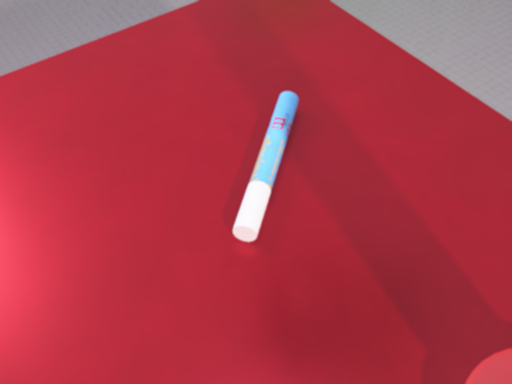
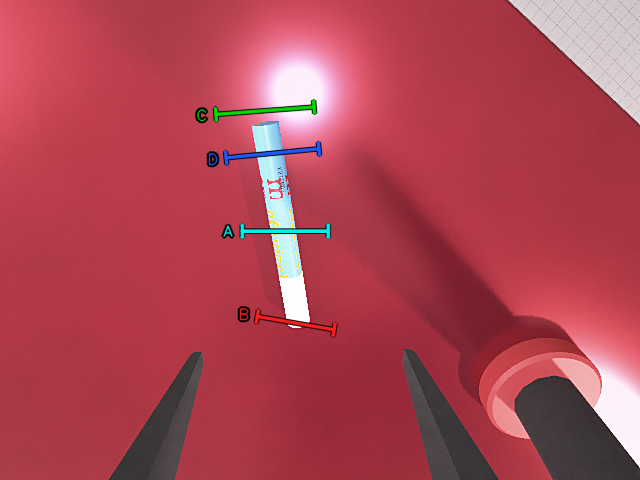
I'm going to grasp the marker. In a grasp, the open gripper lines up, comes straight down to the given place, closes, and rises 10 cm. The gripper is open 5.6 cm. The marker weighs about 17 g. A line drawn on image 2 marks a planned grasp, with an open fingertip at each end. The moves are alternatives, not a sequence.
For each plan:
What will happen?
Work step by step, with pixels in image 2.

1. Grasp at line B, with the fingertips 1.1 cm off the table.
Open fingertips: [257, 316] and [334, 329]
Way in: clear.
The fingers overlap it by 0.6 cm from their tips.
They meet a corner or a slope.
That's too steep for friction to hold.
Answer: It slips out as the fingers close.

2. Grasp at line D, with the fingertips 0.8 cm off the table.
Open fingertips: [226, 157] and [318, 148]
Way in: clear.
The fingers overlap it by 0.8 cm from their tips.
Width at the pads: 1.5 cm
Once gripped, the pads press on it head-on.
Weight: about 17 g
Center of mass: [283, 233], 5.2 cm horizontally from the middle of where it's gripped
The pads can hold that.
Answer: It's held firmly, and lifts cleanly.

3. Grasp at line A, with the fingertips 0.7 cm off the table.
Open fingertips: [242, 231] and [328, 231]
Way in: clear.
The fingers overlap it by 0.9 cm from their tips.
Width at the pads: 1.6 cm
Once gripped, the pads press on it about 5° from head-on.
Weight: about 17 g
Center of mass: [283, 233], 0.1 cm horizontally from the middle of where it's gripped
The pads can hold that.
Answer: It's held firmly, and lifts cleanly.
